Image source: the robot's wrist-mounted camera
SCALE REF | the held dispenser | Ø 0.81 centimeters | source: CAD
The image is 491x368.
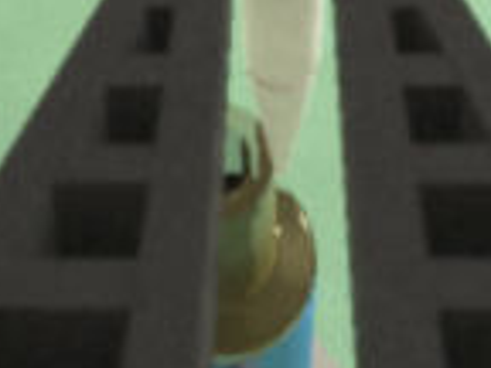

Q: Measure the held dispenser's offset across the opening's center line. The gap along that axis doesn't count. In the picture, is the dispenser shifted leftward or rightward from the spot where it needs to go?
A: It's shifted rightward.

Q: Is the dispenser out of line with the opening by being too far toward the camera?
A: Yes
